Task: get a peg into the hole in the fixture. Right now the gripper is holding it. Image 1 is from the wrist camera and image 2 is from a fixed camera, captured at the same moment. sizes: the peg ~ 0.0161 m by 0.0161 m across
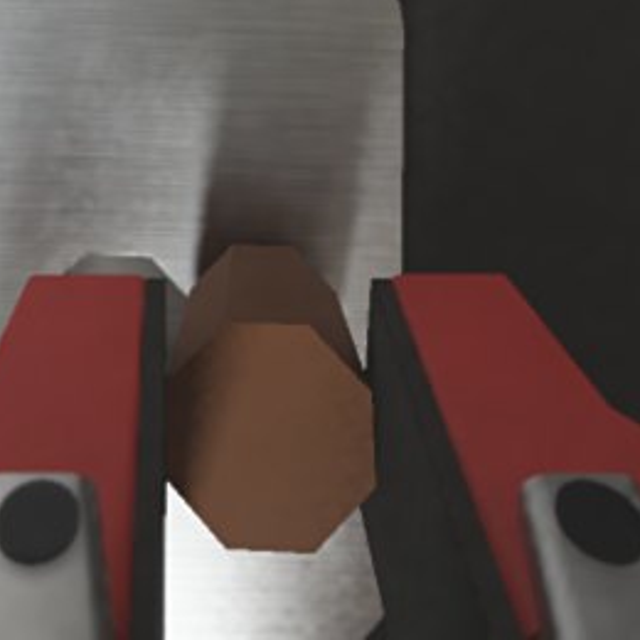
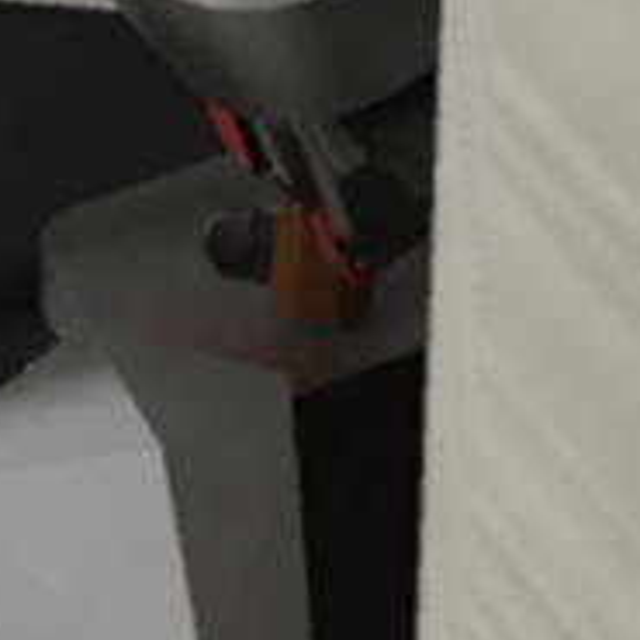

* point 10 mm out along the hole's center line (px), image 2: x=261, y=199

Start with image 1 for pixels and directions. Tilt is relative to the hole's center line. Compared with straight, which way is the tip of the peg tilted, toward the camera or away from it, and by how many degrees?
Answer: Away from the camera, 6°

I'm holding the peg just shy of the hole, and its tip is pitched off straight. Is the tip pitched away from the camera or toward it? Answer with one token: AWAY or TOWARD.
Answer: AWAY
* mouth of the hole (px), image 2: x=257, y=243
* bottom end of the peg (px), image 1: x=263, y=322
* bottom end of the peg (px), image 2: x=323, y=292
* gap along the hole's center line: 2.2 mm
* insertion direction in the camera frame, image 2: [0.02, 0.66, 0.75]
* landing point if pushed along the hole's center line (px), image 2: x=322, y=301
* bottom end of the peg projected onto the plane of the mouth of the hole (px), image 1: x=261, y=314

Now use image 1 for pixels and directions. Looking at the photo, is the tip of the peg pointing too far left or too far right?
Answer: It's pointing too far right.

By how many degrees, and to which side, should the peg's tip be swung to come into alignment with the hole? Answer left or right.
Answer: 6 degrees, left
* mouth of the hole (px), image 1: x=116, y=336
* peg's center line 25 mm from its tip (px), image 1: x=266, y=415

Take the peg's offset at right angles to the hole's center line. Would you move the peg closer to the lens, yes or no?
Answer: No

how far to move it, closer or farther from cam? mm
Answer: farther, 0.9 mm
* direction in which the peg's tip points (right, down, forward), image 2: [-0.02, 0.76, 0.65]

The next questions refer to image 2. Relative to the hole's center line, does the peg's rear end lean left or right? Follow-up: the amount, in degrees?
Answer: right, 1 degree

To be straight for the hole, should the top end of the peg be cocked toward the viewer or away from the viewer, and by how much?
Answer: Toward the viewer, 8°

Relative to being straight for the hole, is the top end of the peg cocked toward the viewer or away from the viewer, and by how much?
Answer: Away from the viewer, 8°

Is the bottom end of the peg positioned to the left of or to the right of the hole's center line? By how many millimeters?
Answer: right, 11.3 mm

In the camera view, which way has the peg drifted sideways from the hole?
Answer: To the right
